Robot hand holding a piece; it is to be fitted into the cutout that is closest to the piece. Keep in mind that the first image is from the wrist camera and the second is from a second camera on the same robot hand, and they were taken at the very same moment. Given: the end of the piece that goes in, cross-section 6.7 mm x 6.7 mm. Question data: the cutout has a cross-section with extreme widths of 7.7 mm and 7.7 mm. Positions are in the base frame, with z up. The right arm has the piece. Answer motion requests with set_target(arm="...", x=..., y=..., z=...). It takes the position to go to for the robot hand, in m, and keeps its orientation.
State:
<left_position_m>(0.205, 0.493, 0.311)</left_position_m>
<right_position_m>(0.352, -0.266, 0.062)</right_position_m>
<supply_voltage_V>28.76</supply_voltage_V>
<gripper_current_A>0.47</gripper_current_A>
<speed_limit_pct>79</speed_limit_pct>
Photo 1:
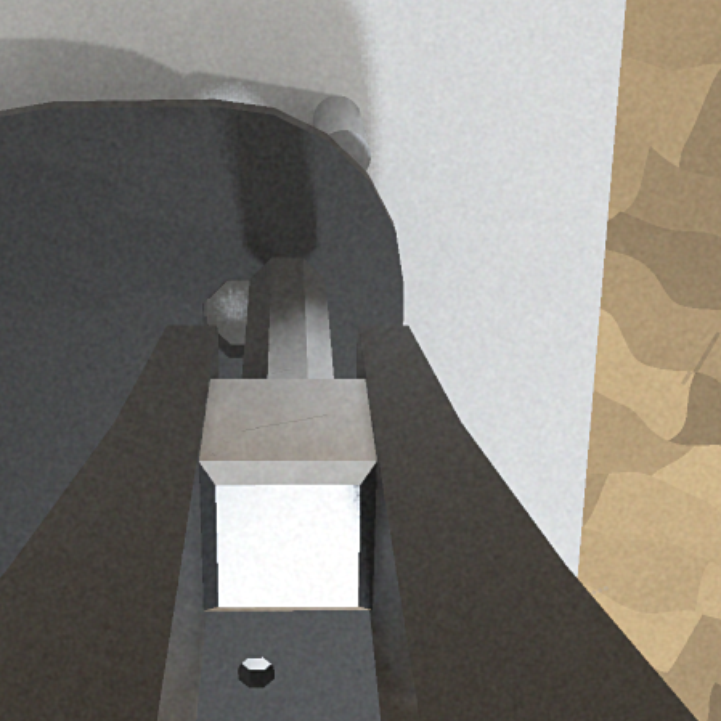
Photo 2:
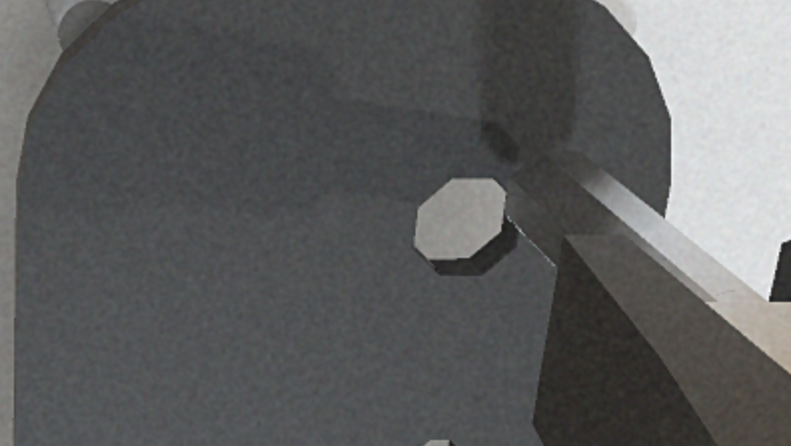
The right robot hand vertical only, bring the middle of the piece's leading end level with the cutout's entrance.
set_target(arm="right", x=0.352, y=-0.266, z=0.057)
